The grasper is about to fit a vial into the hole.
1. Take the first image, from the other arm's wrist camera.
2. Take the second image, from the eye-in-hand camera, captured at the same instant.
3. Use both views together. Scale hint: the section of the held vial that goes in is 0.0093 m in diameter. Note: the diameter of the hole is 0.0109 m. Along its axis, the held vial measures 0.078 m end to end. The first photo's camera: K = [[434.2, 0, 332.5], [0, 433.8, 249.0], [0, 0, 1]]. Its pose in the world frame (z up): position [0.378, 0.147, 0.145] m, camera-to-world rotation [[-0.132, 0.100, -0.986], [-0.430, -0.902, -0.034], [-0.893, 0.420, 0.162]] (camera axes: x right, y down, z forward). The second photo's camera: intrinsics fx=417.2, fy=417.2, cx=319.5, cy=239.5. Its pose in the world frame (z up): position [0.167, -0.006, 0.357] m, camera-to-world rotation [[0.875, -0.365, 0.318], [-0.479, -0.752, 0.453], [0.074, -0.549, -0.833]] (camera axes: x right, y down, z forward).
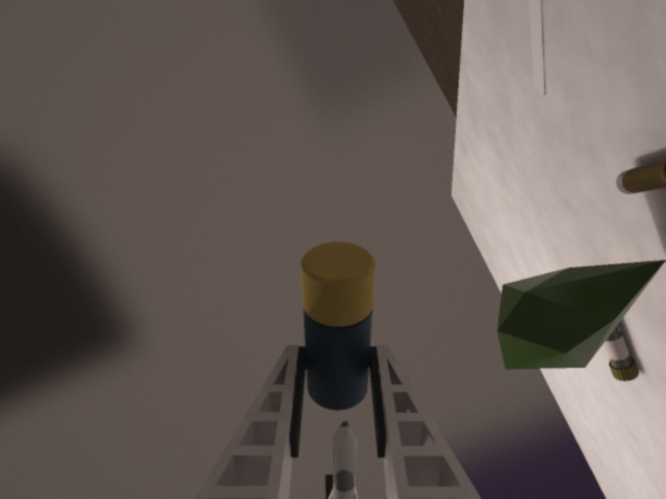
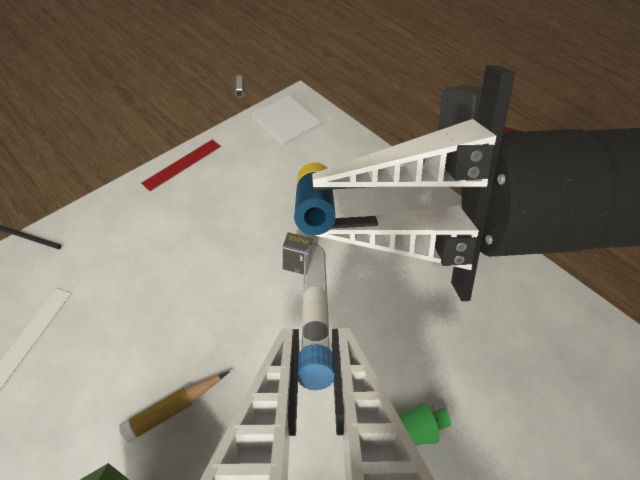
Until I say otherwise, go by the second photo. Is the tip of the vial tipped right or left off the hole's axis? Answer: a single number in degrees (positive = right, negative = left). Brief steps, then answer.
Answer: Tip at (314, 244)
50 mm back along its center line: (315, 316)
If it were straight, that would be at (315, 316)
The difference has a component of 0.0 px left
At about 2.78 px/mm, that's 0.0 / 2.78 = 0.0 mm
Its rear end leans asin(0.0 / 50) = 0° that way
=> 0
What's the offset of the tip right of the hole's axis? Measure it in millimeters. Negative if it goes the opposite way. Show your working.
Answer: Tip at (314, 244), hole at (314, 217)
Gap along the axis ≈ 21.6 mm
Pushed straight in, it lands at (314, 222)
Its miss has a component of 0.3 px left
Scale that way ≈ 1.98 px/mm
Offset = 0.3 / 1.98 = 0.2 mm
=> -0.2
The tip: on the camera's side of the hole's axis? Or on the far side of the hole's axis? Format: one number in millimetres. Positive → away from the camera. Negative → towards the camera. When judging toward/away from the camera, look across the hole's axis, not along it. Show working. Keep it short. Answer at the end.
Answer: The second photo: tip at (314, 244), hole at (314, 217)
The first photo: tip at (345, 423), hole at (337, 384)
Let g be the gap along the axis, d the offset away from the second photo's camera, and s the offset to the right in the second photo
s ≈ -0.2 mm
In the second photo it looks 12.6 mm out along the axis: 0.46 g + 0.89 d = 12.6
In the first photo it looks 13.7 mm out along the axis: 0.64 g - 0.03 d + 0.76 s = 13.7
Solving: g = 21.8 mm, d = 2.9 mm
=> +2.9
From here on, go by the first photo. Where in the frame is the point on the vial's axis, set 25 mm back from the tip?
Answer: (344, 462)
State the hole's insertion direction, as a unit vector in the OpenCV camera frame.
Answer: [0.00, -0.84, -0.54]
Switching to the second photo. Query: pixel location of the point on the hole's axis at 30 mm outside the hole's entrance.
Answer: (315, 248)
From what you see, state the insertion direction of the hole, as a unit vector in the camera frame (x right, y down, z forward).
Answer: [-0.01, -0.51, 0.86]
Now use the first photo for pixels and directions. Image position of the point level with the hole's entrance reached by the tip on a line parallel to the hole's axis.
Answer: (346, 384)
